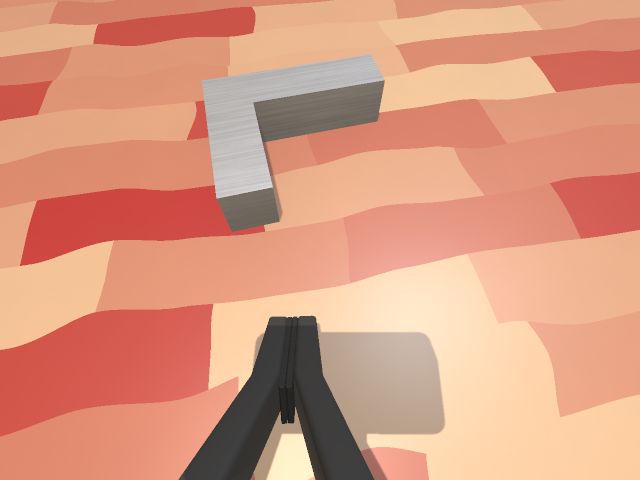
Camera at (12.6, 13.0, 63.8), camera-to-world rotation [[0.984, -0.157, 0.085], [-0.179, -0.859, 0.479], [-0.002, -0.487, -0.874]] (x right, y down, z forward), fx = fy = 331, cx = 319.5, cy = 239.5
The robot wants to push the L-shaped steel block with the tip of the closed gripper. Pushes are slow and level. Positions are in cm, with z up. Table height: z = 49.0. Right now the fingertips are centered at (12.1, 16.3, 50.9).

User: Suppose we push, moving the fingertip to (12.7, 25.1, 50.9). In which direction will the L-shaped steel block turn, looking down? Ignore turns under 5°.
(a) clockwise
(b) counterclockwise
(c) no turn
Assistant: c

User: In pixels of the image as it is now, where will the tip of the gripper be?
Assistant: (280, 160)

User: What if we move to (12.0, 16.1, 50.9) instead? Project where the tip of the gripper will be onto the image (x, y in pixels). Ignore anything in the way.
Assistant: (289, 337)

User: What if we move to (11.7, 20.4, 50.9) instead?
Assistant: (271, 241)
